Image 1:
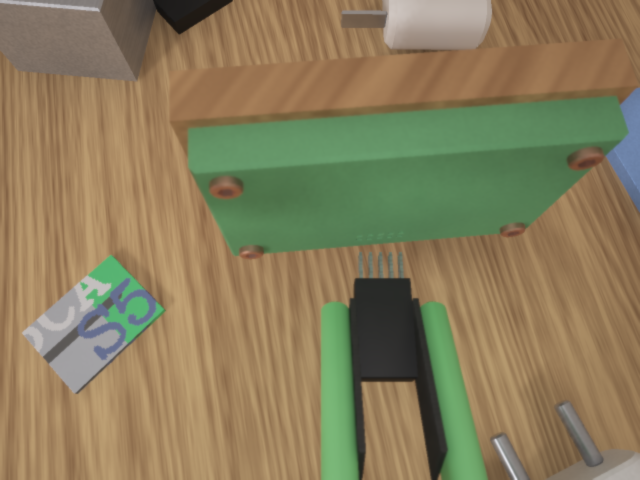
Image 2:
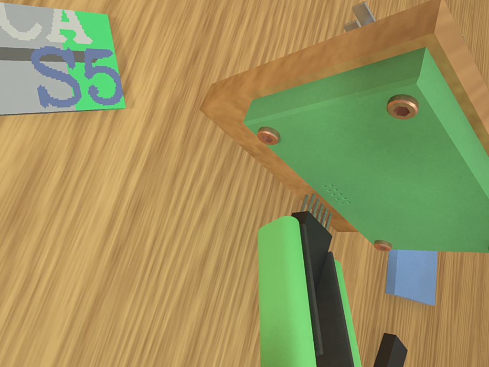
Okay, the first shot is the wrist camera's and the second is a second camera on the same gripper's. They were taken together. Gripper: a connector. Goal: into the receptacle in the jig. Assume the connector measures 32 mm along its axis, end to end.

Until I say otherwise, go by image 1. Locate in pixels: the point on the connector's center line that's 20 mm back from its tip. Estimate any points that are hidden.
(383, 331)
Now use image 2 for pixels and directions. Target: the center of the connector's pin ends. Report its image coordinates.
(318, 204)
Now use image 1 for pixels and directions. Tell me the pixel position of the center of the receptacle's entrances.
(380, 236)
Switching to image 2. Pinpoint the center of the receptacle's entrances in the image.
(337, 194)
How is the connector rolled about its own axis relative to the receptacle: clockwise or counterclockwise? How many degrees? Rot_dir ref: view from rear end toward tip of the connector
0°
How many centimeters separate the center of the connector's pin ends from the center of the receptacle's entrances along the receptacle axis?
0.28 cm
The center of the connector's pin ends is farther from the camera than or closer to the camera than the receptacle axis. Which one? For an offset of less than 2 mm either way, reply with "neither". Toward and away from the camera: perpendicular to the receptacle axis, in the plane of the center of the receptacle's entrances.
Farther
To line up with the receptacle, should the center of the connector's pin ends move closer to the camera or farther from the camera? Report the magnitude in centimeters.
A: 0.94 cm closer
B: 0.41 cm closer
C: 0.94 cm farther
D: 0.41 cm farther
B
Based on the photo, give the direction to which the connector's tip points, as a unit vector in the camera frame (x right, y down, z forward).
[0.34, -0.79, 0.51]
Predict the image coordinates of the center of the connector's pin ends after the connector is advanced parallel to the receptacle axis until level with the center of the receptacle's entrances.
(321, 196)
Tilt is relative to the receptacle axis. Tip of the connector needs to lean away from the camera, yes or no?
No
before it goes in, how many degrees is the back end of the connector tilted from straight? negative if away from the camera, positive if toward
+7°
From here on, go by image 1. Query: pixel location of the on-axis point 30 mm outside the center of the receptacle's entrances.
(397, 359)
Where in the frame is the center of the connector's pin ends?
(379, 254)
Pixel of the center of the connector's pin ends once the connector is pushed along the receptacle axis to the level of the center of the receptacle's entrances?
(378, 244)
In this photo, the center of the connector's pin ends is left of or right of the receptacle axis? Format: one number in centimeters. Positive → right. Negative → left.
-0.07
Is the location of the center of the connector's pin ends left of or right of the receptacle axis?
Left
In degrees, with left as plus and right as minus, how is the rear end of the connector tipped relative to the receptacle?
+5°
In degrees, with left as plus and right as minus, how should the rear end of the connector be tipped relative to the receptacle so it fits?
-5°
